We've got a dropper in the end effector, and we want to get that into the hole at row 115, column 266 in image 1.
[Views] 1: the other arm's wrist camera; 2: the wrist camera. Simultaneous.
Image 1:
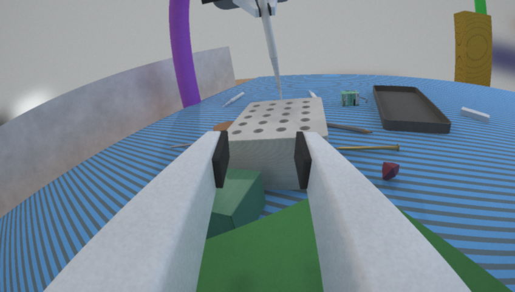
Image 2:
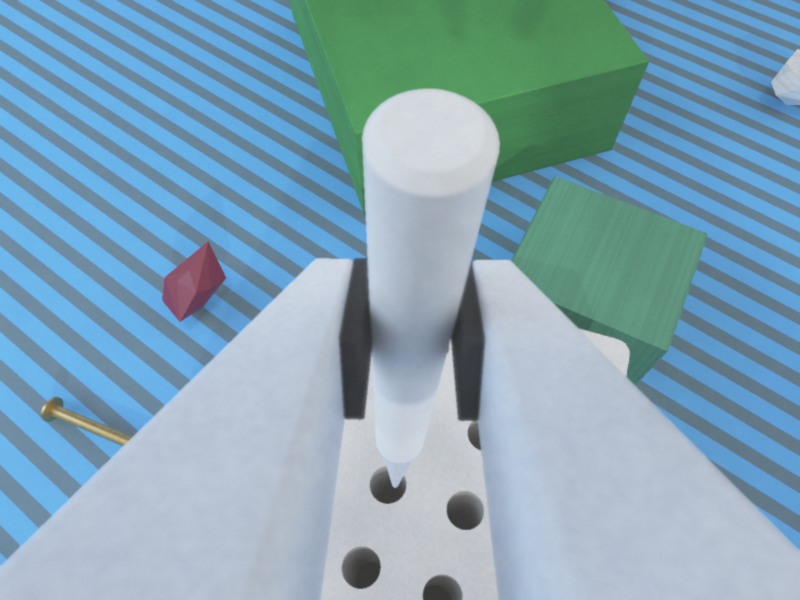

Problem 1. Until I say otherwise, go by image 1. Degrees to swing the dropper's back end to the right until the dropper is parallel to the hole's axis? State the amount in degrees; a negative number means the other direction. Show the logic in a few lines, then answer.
Tip at (281, 100)
50 mm back along its center line: (273, 53)
If it were straight, that would be at (275, 53)
The difference has a component of 2.1 px to the left
At about 1.0 px/mm, that's 2.1 / 1.0 = 2.1 mm
Its back end leans asin(2.1 / 50) = 2° that way, so its tip points to the right
Answer: +2

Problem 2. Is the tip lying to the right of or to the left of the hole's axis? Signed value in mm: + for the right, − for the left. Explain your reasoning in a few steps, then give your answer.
Tip at (281, 100), hole at (266, 115)
Gap along the axis ≈ 14.6 mm
Pushed straight in, it lands at (283, 113)
Its miss has a component of 16.8 px to the right
Scale that way ≈ 0.93 px/mm
Offset = 16.8 / 0.93 = 18.1 mm
Answer: +18.1

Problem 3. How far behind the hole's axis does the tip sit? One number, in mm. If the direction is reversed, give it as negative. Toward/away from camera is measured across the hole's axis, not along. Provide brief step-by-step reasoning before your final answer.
Tip at (281, 100), hole at (266, 115)
Gap along the axis ≈ 14.6 mm
Pushed straight in, it lands at (283, 113)
Its miss has a component of 0.4 px toward the viewer
Scale that way ≈ 0.29 px/mm
Offset = 0.4 / 0.29 = 1.4 mm
Answer: -1.4

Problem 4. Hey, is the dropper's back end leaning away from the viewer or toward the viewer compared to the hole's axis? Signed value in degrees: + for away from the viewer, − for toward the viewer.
+1
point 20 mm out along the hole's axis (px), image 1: (263, 97)
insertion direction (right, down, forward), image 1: [0.16, 0.89, 0.43]
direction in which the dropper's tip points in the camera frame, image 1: [0.20, 0.89, 0.40]
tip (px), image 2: (395, 484)
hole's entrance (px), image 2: (465, 510)
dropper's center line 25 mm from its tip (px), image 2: (397, 463)
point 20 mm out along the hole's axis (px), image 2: (472, 495)
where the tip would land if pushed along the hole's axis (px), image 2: (396, 495)
